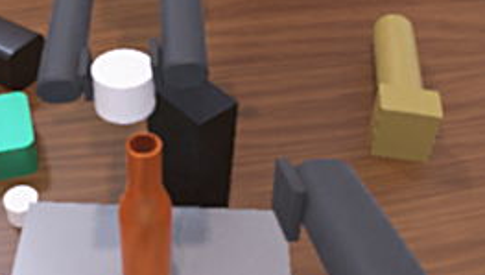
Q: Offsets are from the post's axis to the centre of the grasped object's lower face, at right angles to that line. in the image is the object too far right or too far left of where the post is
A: too far left

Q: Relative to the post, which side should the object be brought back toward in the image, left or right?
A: Right
